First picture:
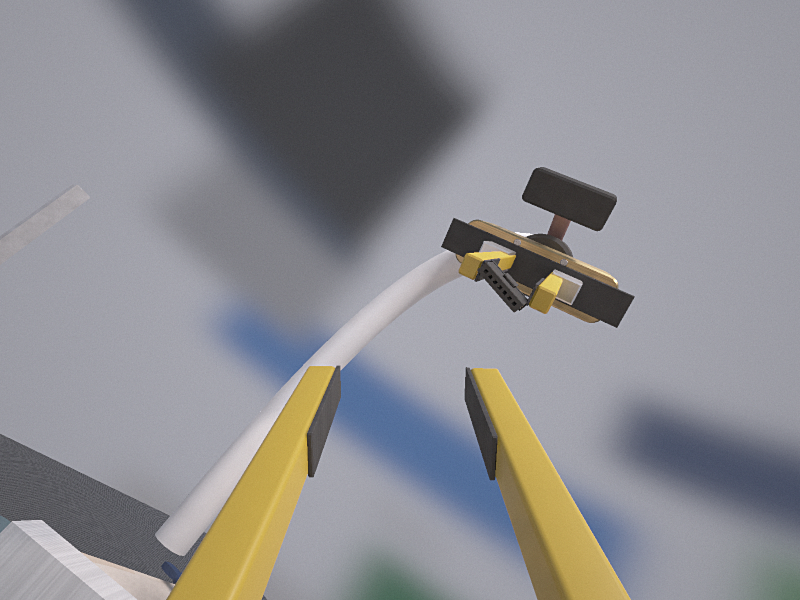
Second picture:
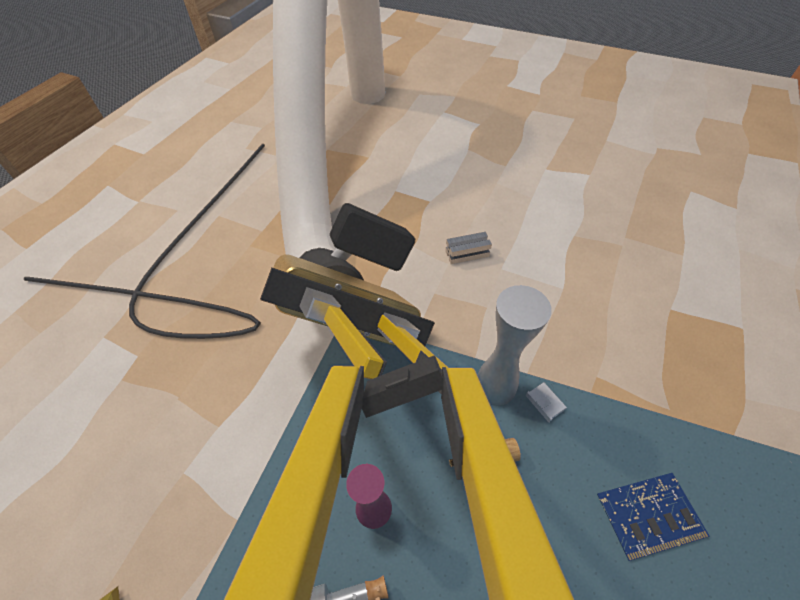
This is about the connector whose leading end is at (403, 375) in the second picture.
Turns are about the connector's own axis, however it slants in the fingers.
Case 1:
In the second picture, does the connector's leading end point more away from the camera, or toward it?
Away

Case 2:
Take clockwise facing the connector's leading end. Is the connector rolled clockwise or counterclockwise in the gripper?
Clockwise

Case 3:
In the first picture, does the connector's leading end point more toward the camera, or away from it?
Toward

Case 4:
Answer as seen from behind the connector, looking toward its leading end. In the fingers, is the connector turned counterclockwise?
Yes
